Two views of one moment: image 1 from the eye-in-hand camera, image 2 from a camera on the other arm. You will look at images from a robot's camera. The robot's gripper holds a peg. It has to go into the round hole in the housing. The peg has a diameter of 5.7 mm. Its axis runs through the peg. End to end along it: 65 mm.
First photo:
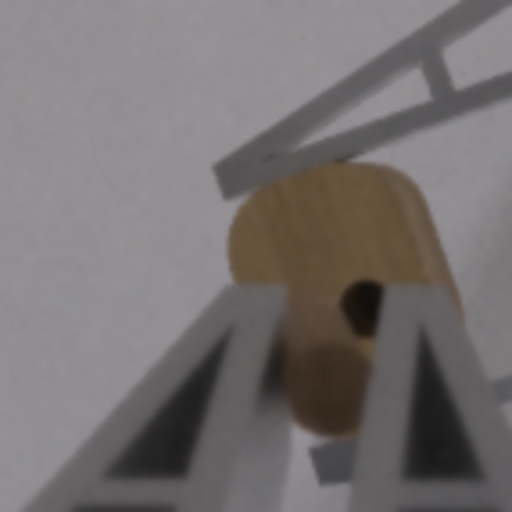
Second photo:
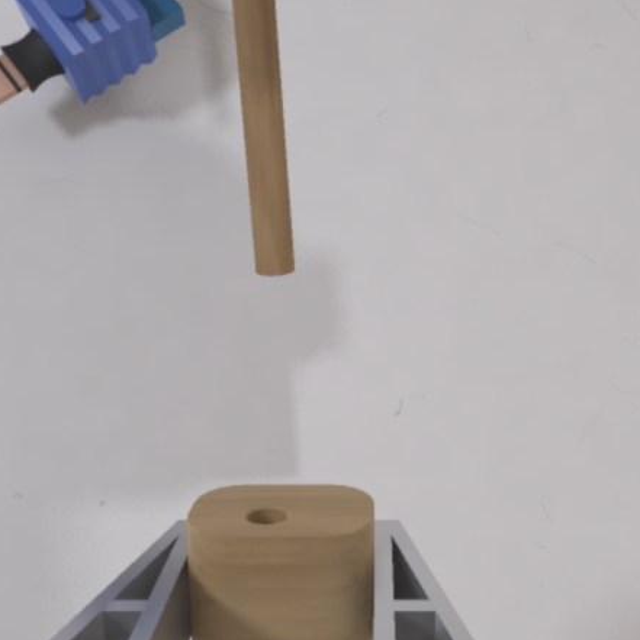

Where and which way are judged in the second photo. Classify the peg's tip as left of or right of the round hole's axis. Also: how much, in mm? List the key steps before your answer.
Tip at [275, 270], round hole at [267, 515]
Gap along the axis ≈ 37.3 mm
Pushed straight in, it lands at [280, 511]
Its miss has a component of 13.6 px right
Scale that way ≈ 6.59 px/mm
Offset = 13.6 / 6.59 = 2.1 mm
Answer: Right, 2.1 mm
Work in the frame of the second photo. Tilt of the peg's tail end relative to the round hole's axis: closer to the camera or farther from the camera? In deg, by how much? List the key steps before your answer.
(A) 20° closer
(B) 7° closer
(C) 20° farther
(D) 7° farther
If it were straight, the peg would be seen about 82° from end-on
It's seen about 75° from end-on
Its tail end leans 82 - 75 = 7° closer to the camera, so its tip points farther from the camera
Answer: B
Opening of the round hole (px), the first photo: [366, 309]
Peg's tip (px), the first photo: [310, 320]
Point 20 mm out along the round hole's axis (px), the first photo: [349, 321]
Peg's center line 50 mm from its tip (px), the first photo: [325, 368]
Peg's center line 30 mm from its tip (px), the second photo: [258, 56]
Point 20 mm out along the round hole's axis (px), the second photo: [264, 388]
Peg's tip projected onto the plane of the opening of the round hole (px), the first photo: [347, 297]
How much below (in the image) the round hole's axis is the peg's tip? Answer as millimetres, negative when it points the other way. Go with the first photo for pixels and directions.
-1.3
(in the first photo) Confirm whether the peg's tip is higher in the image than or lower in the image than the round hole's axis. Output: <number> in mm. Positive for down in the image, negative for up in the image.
-1.3
